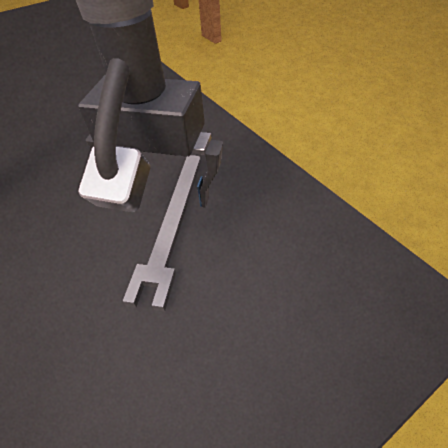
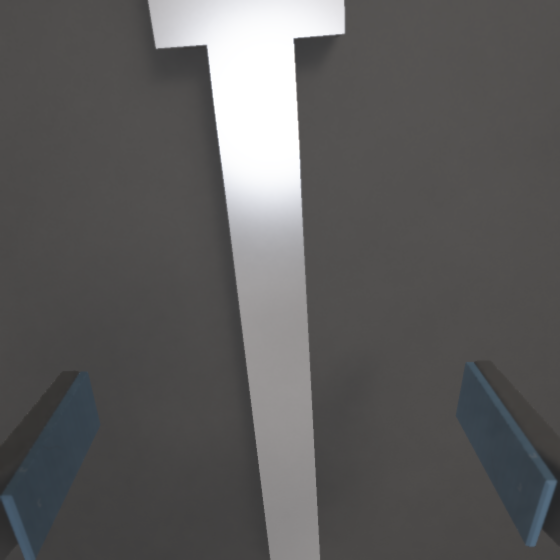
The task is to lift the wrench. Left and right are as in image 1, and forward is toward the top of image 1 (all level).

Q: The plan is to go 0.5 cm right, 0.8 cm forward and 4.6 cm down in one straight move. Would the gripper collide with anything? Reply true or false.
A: true
